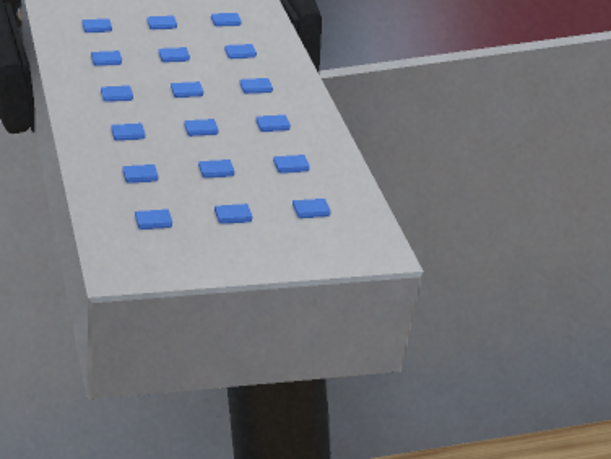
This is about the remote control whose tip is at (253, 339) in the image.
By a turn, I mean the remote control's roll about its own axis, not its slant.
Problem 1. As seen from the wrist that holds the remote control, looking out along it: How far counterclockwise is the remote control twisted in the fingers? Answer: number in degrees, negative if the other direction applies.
5

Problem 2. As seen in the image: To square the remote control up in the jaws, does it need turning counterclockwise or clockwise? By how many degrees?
counterclockwise, 5°

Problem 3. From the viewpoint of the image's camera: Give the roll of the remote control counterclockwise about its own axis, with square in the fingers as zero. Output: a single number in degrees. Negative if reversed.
-5
